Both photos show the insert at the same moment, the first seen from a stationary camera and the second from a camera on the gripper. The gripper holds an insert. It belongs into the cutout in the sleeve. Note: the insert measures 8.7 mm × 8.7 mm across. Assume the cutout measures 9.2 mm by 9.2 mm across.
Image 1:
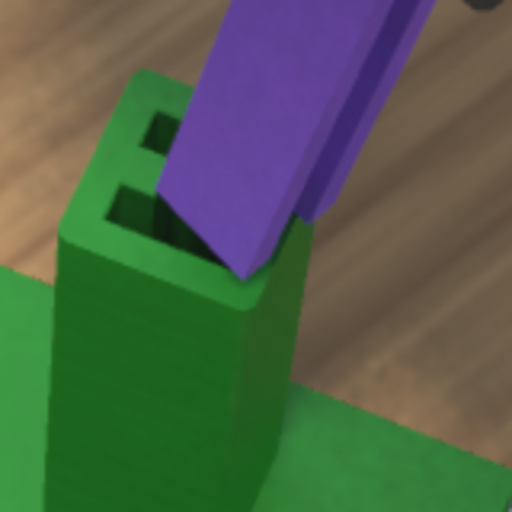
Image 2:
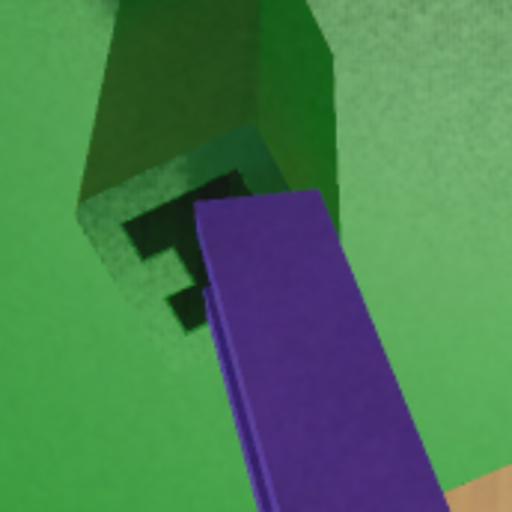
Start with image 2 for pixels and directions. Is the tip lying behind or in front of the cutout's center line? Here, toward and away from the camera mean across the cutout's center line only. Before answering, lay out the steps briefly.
Image 2: tip at [261, 252], cutout at [211, 253]
Image 1: tip at [243, 198], cutout at [193, 188]
Let g be the gap along the axis, d the offset away from image 2's camera, and s the offset to the right in image 2
s ≈ 3.5 mm
In image 2 it looks -0.4 mm out along the axis: 0.41 g + 0.91 d - 0.03 s = -0.4
In image 1 it looks -0.3 mm out along the axis: 0.47 g - 0.58 d - 0.66 s = -0.3
Solving: g = 2.5 mm, d = -1.4 mm
Answer: In front

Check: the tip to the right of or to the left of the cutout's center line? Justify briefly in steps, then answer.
Tip at [261, 252], cutout at [211, 253]
Gap along the axis ≈ 2.4 mm
Pushed straight in, it lands at [261, 238]
Its miss has a component of 49.8 px to the right
Scale that way ≈ 14.12 px/mm
Offset = 49.8 / 14.12 = 3.5 mm
Answer: Right

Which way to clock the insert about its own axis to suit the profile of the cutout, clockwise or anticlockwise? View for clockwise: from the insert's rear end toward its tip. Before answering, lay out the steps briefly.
Across its tip, its midline runs from [200, 259] to [322, 246]
Matched to the cutout, that would run from [207, 281] to [315, 223]
So it's rolled about 23° clockwise
Answer: Anticlockwise

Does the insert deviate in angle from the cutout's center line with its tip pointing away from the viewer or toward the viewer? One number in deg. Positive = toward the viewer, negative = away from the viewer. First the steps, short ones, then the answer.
Tip at [261, 252]
30 mm back along its center line: [326, 449]
If it were straight, that would be at [254, 463]
The difference has a component of 17.2 px toward the viewer
At about 14.89 px/mm, that's 17.2 / 14.89 = 1.2 mm
Its rear end leans asin(1.2 / 30) = 2° that way, so its tip points away from the viewer
Answer: -2
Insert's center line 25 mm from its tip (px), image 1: [312, 46]
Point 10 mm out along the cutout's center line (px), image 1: [201, 117]
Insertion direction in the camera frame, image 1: [-0.04, 0.43, 0.90]
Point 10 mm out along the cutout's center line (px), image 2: [206, 314]
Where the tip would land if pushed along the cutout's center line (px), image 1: [241, 215]

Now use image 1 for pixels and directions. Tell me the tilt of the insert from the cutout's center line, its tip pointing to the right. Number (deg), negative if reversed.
-7
